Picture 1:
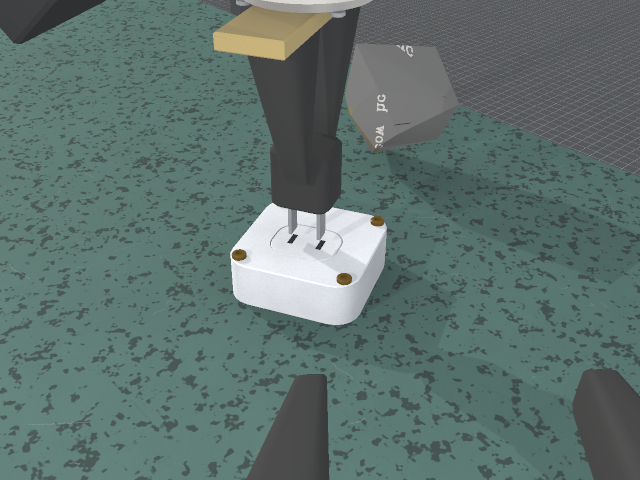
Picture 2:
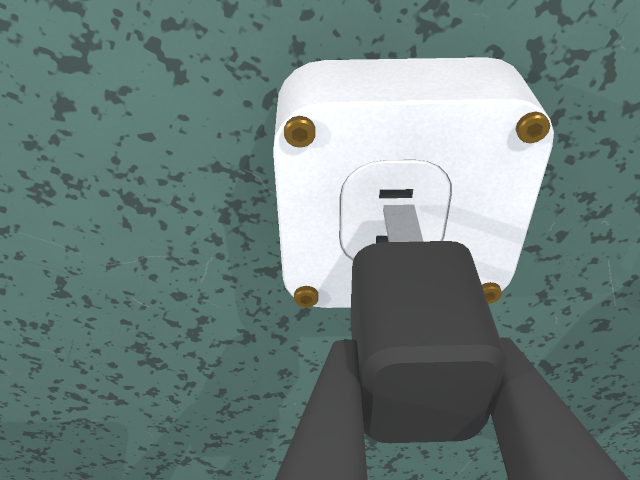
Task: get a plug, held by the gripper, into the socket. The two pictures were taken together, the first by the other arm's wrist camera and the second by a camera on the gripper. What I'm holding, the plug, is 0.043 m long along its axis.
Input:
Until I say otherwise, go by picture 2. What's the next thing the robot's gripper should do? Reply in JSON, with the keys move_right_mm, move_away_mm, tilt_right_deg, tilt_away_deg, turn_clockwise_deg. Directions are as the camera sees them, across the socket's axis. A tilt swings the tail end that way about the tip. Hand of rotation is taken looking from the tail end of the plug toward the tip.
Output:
{"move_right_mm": 0.1, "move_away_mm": -0.2, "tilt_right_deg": 0, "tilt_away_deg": 0, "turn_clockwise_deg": 0}
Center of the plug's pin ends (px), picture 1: (306, 233)
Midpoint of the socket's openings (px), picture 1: (306, 241)
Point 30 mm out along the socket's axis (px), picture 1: (306, 180)
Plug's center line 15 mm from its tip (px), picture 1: (306, 203)
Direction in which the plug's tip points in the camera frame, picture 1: [0.00, 0.83, 0.56]
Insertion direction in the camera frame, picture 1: [0.00, 0.83, 0.56]
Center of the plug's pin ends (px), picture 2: (395, 230)
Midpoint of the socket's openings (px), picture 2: (393, 217)
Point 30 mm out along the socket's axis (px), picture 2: (413, 321)
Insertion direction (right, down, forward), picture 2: [-0.02, -0.65, 0.76]
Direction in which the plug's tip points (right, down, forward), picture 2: [-0.02, -0.65, 0.76]
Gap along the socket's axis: 4 mm
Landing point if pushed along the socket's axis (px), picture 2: (393, 218)
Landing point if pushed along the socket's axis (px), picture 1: (306, 242)
